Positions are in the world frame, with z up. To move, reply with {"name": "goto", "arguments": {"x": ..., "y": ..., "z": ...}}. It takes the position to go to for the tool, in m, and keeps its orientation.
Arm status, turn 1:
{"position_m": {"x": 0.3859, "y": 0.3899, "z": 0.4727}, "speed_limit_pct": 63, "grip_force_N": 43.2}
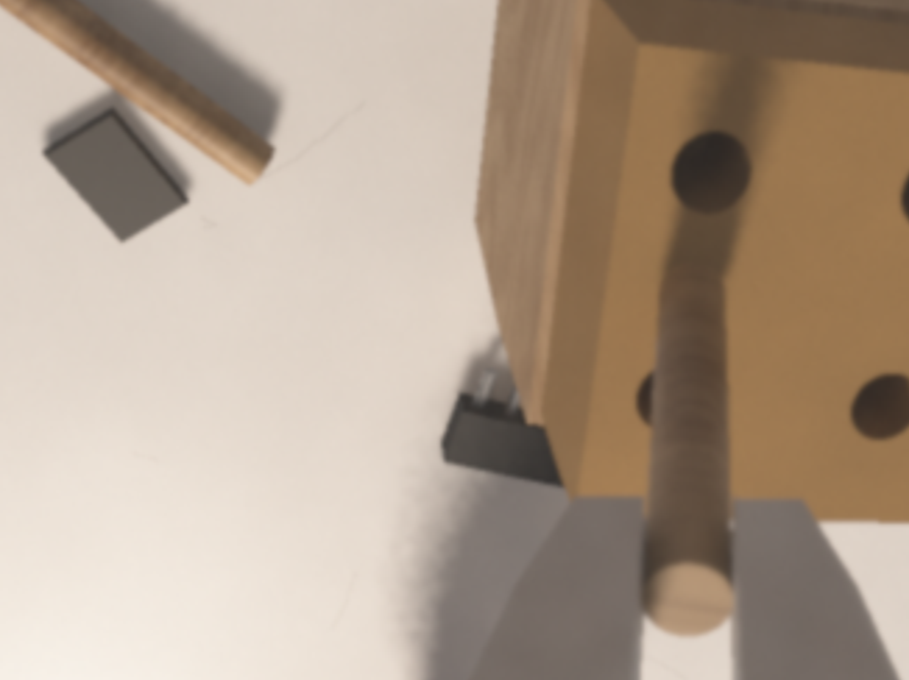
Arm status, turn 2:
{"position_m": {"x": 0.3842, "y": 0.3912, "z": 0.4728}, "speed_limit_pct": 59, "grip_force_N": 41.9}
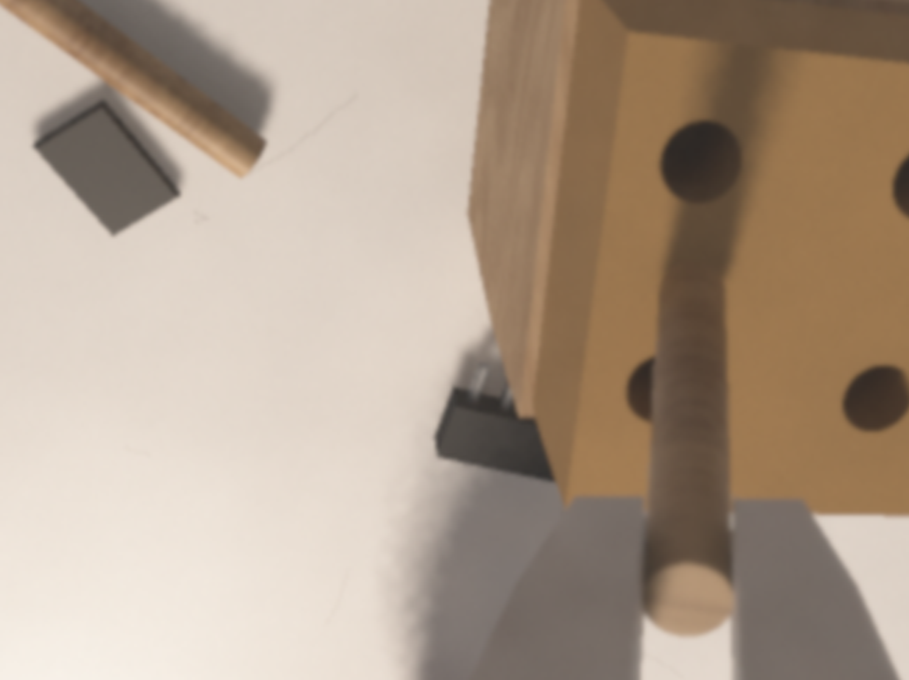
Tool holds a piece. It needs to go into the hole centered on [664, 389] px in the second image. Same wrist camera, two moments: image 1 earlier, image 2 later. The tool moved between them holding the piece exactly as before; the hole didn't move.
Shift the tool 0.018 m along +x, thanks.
{"name": "goto", "arguments": {"x": 0.4022, "y": 0.3912, "z": 0.4728}}
